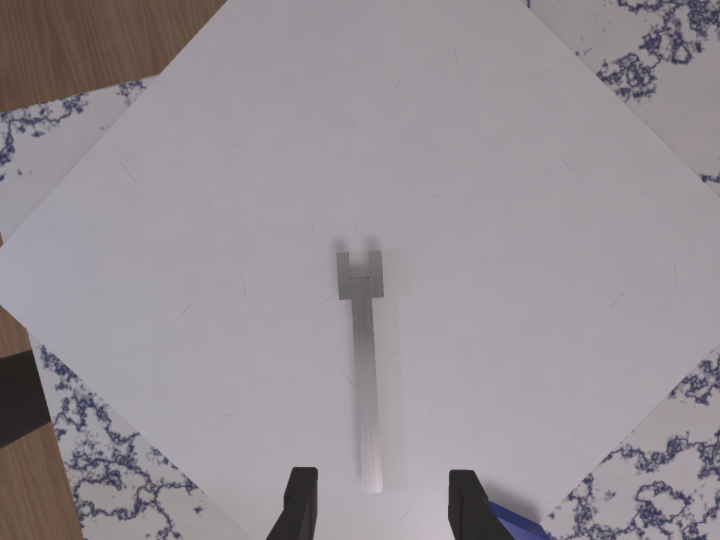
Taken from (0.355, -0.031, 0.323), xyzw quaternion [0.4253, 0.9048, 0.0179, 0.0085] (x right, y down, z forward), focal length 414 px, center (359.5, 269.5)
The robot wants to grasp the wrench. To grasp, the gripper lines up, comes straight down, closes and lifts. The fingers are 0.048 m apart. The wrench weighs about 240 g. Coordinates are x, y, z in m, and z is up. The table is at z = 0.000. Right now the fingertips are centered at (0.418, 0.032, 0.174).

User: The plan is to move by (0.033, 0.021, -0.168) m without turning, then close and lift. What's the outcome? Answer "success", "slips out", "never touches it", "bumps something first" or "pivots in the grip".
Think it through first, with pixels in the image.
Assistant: Open fingertips: (333, 416) and (394, 417)
Their height above the table: 0.005 m
Way in: clear.
The fingers overlap it by 0.004 m from their tips.
Width at the pads: 0.016 m
Once gripped, the pads press on it head-on.
Weight: about 240 g
Center of mass: (365, 361), 0.044 m horizontally from the middle of where it's gripped
The pads can hold that.
Answer: success

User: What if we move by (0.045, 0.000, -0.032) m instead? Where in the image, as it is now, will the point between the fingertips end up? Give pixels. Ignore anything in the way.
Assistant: (314, 527)

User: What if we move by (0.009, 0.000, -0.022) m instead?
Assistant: (366, 479)
